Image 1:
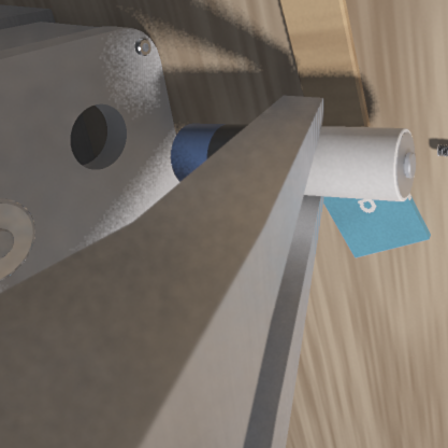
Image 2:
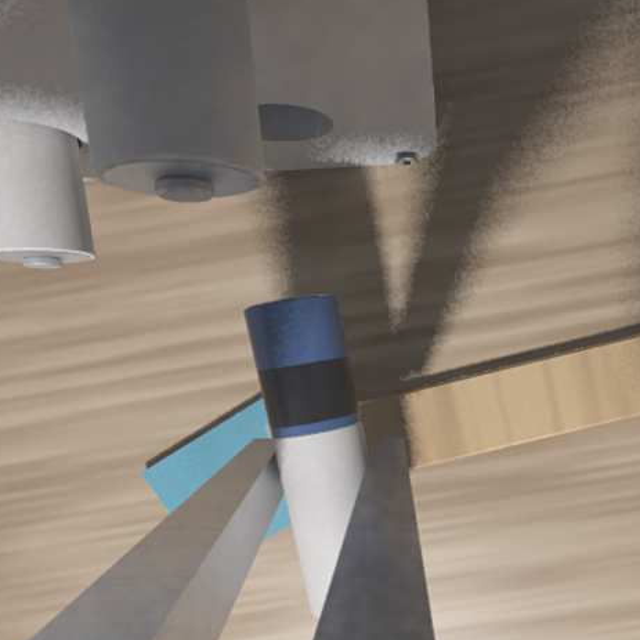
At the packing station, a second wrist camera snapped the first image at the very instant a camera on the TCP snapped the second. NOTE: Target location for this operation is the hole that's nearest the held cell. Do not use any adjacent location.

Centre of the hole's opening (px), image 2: (279, 124)
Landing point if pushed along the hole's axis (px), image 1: (102, 140)
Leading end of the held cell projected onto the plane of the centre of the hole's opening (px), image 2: (272, 125)
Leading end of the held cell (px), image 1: (192, 155)
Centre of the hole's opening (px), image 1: (100, 137)
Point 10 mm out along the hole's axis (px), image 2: (286, 197)
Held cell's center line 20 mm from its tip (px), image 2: (317, 429)
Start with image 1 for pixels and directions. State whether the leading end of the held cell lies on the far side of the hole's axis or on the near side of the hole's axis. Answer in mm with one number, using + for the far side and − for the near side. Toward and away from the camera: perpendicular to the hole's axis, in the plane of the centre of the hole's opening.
+0.7
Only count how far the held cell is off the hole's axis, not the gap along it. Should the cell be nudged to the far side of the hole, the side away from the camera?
No
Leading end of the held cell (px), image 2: (290, 302)
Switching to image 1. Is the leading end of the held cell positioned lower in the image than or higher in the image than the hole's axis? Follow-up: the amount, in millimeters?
0.7 mm lower
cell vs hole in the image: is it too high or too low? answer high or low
low
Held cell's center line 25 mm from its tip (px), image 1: (292, 159)
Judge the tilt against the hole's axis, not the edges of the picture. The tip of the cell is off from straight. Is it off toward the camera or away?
away
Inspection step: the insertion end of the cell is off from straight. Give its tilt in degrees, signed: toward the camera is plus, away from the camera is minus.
-3°
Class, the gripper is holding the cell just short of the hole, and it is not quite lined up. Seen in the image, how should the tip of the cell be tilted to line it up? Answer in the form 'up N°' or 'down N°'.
up 6°
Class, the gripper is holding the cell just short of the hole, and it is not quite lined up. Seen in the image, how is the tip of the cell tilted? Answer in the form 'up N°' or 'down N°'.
down 6°
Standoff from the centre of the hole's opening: 24.9 mm
